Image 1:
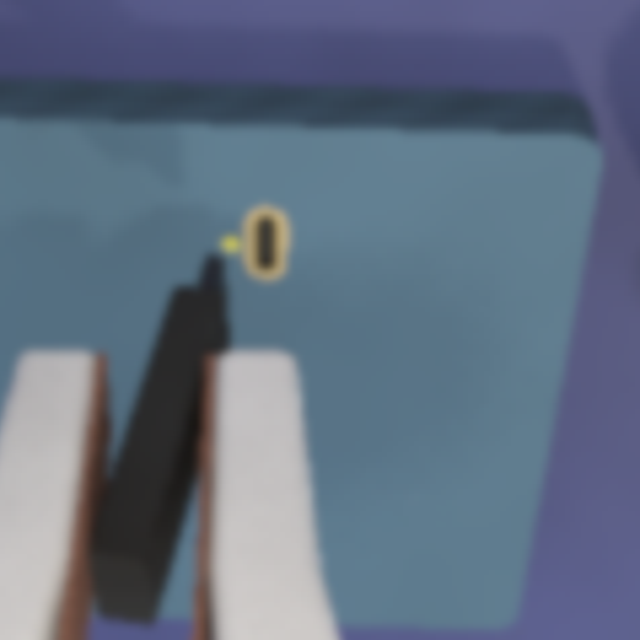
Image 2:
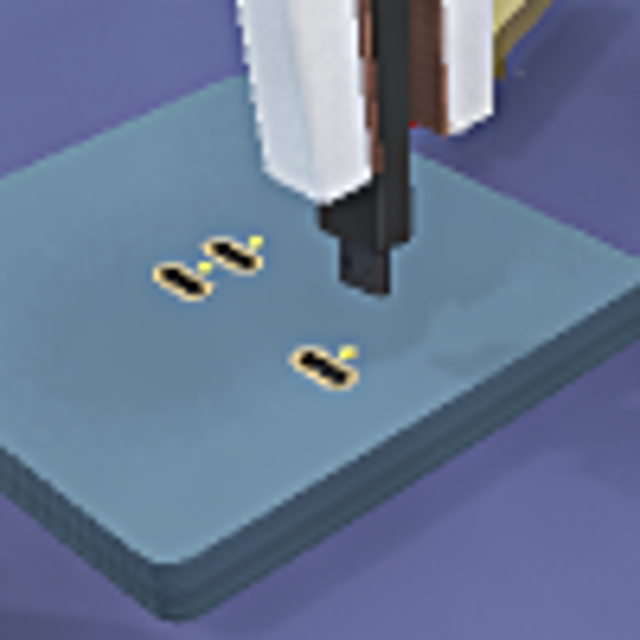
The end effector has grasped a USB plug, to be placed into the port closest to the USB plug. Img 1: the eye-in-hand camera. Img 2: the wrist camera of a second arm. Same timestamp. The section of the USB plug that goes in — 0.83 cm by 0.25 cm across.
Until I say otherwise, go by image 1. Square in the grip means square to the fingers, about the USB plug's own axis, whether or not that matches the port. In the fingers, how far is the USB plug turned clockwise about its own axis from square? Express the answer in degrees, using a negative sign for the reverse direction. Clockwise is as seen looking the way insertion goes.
-2
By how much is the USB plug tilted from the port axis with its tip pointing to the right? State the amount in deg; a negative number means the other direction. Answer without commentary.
+8
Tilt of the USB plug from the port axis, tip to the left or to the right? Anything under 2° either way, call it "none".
right
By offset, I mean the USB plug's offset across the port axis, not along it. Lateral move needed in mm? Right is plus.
5 mm
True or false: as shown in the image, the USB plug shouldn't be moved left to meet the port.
True
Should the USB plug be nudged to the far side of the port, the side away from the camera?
Yes
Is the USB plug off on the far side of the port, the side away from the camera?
No
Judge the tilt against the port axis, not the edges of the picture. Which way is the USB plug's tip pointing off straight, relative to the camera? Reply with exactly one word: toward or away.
toward
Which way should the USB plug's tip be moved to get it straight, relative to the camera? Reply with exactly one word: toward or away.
away
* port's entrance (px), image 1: [266, 243]
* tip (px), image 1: [217, 278]
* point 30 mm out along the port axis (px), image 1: [254, 413]
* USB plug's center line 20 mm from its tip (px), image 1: [177, 407]
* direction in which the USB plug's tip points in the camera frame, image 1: [0.19, -0.73, 0.66]
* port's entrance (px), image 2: [323, 368]
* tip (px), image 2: [365, 288]
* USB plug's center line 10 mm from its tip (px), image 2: [364, 213]
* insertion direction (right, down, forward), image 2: [-0.01, 0.89, 0.45]
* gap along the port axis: 11 mm
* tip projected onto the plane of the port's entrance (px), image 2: [371, 361]
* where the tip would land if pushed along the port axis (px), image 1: [223, 220]
